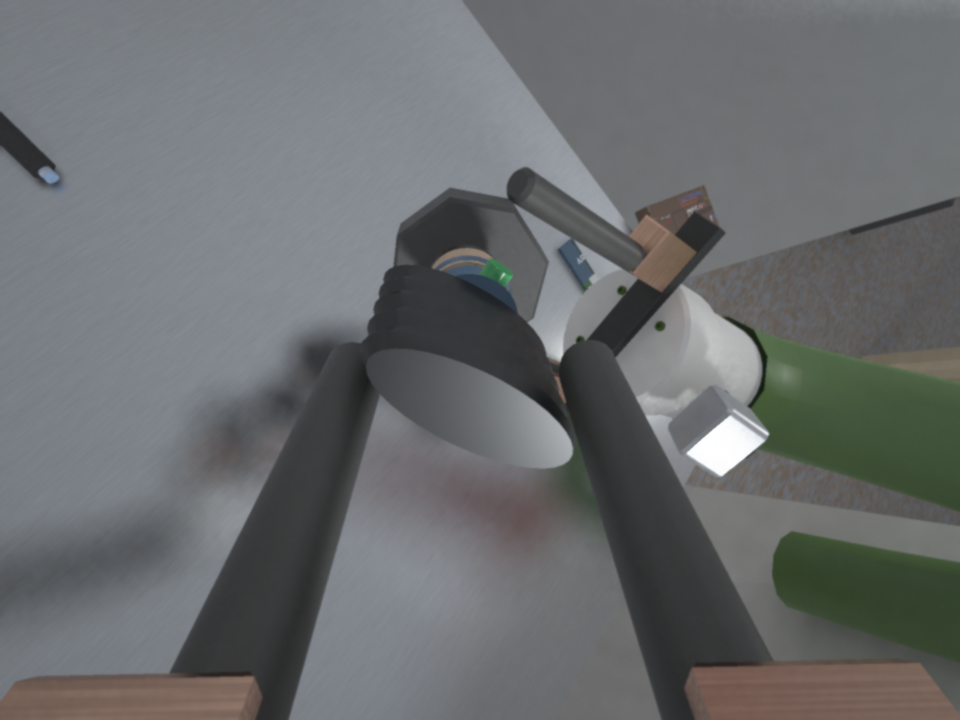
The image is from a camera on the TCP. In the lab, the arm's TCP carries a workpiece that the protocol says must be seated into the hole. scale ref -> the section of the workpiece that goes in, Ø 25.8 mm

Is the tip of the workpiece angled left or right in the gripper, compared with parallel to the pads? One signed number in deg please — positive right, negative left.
-2
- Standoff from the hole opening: 11.8 mm
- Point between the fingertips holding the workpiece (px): x=471, y=365
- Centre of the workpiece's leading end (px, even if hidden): x=466, y=285
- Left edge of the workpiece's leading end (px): x=429, y=288
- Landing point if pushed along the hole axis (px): x=465, y=273

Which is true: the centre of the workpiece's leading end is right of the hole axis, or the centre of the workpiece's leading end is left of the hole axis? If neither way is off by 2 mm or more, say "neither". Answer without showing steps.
neither
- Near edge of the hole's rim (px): x=461, y=245
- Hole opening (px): x=464, y=281

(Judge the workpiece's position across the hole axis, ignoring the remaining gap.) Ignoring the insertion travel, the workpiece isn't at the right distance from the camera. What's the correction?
Move it farther from the camera.

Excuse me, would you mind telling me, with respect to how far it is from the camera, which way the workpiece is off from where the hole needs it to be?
Too near the camera
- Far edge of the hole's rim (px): x=467, y=315
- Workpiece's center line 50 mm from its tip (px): x=472, y=361
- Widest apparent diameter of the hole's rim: 74 px
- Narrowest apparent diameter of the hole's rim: 70 px
